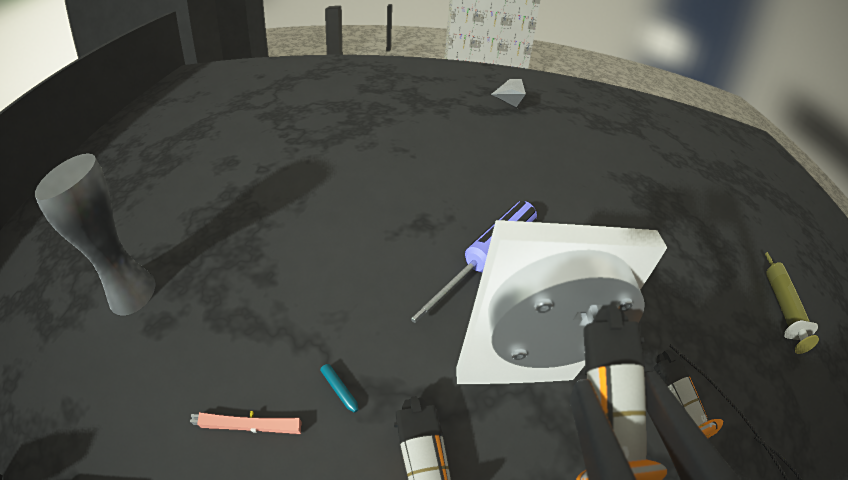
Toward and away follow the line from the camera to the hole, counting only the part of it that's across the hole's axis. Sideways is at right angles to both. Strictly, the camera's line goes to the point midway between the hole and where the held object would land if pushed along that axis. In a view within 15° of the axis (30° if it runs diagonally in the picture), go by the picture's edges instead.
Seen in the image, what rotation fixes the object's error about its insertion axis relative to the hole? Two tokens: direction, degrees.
clockwise 10
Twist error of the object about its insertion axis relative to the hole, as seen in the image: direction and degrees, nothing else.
counterclockwise 10°
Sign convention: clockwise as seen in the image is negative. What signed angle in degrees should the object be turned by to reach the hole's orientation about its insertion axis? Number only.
-10
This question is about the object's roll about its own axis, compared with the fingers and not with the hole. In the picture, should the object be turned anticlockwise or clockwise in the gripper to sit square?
clockwise
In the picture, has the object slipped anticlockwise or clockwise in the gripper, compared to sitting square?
anticlockwise
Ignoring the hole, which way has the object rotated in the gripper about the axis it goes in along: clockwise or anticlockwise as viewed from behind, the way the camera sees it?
anticlockwise
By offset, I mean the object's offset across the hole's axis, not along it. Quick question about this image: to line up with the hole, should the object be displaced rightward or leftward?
It should be displaced leftward.
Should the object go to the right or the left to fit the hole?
It should go to the left.
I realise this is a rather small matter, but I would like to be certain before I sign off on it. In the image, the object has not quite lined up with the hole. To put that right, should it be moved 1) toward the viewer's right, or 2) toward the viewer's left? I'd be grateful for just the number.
2
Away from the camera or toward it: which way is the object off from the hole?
toward
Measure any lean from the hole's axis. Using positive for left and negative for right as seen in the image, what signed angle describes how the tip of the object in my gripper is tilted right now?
-11°
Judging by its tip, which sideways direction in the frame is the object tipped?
Right
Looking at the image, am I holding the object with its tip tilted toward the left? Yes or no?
No
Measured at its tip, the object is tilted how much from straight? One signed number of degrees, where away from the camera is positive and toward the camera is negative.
-7°
